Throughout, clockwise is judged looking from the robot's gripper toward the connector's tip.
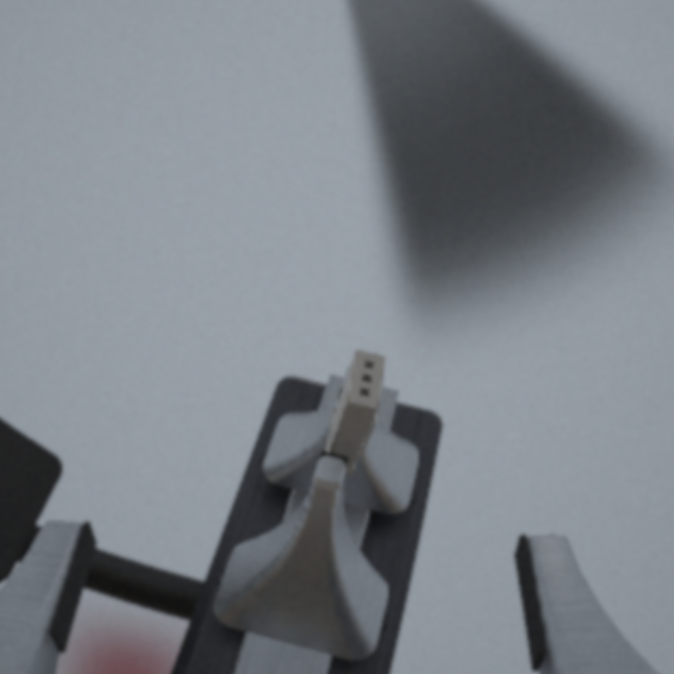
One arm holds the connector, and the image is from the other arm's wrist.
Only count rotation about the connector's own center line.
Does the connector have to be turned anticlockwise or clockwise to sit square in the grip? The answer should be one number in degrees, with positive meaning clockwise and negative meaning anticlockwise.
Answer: -5
